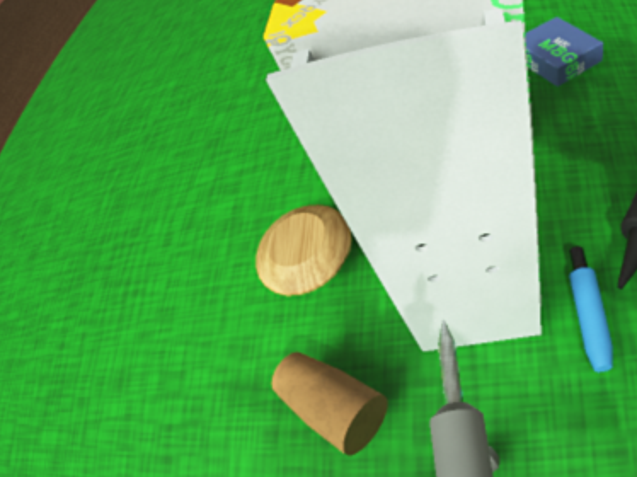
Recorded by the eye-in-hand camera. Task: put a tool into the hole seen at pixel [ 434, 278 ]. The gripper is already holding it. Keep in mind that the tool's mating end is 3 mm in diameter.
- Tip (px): (443, 320)
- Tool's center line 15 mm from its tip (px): (454, 400)
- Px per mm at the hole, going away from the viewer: 1.9
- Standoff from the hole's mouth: 30.3 mm
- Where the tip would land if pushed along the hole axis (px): (432, 186)

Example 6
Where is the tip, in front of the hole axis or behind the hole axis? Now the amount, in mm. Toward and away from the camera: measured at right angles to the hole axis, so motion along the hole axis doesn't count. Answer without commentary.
37.7 mm in front

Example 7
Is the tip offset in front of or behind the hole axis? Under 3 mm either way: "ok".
In front

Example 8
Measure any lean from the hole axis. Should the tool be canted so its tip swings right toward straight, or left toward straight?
Right
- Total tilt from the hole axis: 3 degrees
